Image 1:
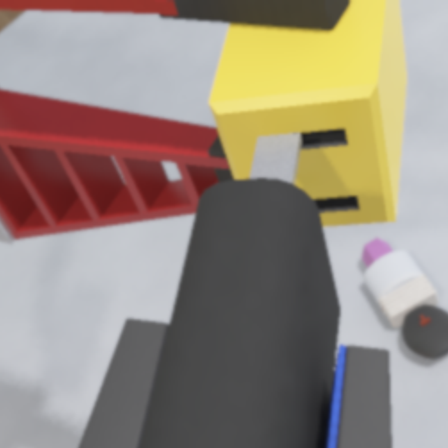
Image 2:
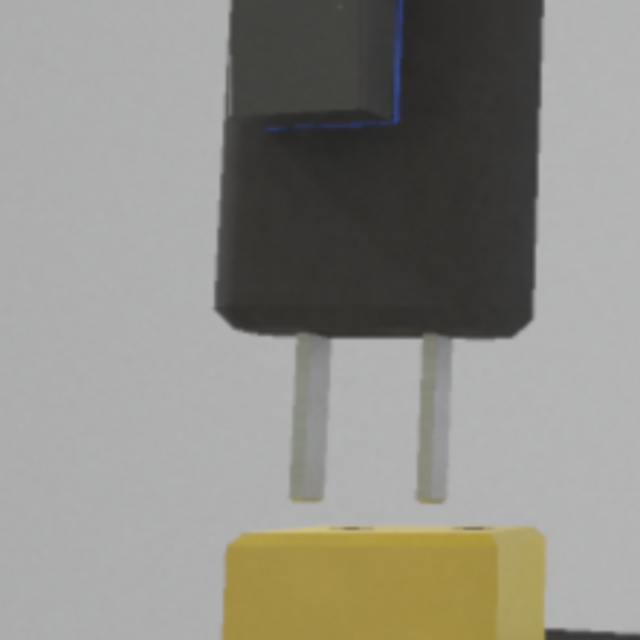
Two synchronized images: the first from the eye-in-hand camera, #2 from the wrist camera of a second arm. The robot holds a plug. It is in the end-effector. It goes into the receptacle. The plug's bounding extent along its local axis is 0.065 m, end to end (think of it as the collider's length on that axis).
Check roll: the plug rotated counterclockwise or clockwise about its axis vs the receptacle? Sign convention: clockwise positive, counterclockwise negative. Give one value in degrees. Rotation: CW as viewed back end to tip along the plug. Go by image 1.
1

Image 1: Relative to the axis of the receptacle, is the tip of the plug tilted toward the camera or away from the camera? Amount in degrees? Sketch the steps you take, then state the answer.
Tip at [288, 172]
30 mm back along its center line: [263, 327]
If it were straight, that would be at [261, 325]
The difference has a component of 1.2 px away from the camera
At about 4.66 px/mm, that's 1.2 / 4.66 = 0.3 mm
Its back end leans asin(0.3 / 30) = 1° that way, so its tip points toward the camera
Answer: 1° toward

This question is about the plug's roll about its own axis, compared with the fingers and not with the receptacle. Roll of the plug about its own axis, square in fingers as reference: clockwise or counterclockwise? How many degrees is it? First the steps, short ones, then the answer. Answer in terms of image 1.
Across its tip, its midline runs from [268, 173] to [308, 170]
Square in the fingers, that would run from [268, 169] to [309, 174]
So it's rolled about 14° counterclockwise
Answer: 14° counterclockwise

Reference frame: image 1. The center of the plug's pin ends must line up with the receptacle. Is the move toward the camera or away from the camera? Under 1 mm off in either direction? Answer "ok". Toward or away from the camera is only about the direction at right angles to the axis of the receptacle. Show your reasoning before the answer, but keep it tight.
Image 1: tip at [288, 172], receptacle at [328, 173]
Image 2: tip at [369, 502], receptacle at [413, 528]
Let g be the gap along the axis, d the offset away from image 1's camera, and s the offset to the right in image 1
s ≈ -6.0 mm
In image 1 it looks 0.6 mm out along the axis: 0.66 g + 0.75 d + 0.03 s = 0.6
In image 2 it looks 2.6 mm out along the axis: 1.0 g - 0.02 d + 0.02 s = 2.6
Solving: g = 2.7 mm, d = -1.3 mm
Answer: Away

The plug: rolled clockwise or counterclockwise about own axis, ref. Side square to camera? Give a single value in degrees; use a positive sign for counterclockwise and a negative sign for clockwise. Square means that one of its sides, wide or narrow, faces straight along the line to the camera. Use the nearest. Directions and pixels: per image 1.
19

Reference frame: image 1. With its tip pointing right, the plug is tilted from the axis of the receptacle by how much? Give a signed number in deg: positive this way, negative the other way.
0
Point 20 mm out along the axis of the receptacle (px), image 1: [314, 269]
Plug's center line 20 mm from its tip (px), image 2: [377, 306]
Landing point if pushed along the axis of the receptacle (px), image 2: [368, 529]
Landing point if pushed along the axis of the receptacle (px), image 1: [290, 159]
